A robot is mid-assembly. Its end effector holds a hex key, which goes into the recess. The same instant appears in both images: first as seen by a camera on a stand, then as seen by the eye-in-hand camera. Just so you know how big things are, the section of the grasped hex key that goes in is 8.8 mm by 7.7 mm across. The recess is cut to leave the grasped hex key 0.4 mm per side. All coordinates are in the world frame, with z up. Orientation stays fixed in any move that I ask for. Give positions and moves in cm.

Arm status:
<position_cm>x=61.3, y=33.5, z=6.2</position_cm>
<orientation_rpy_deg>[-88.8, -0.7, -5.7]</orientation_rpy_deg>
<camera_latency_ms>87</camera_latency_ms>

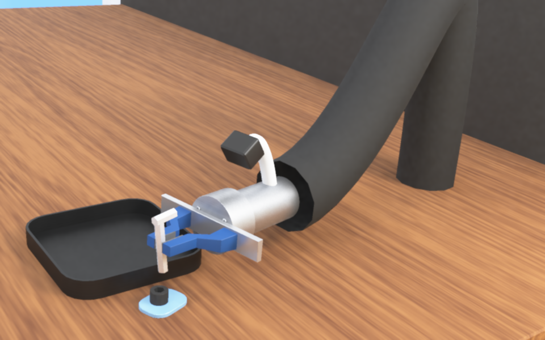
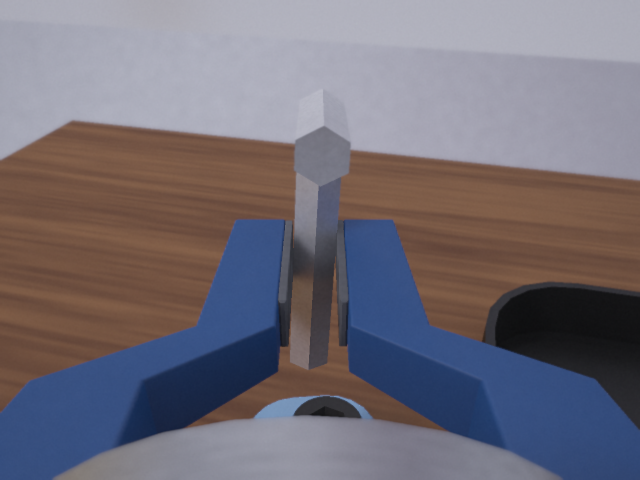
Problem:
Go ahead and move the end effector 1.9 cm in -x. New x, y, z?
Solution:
x=59.4, y=33.5, z=6.2
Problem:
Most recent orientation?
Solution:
[-88.8, -0.7, -5.7]
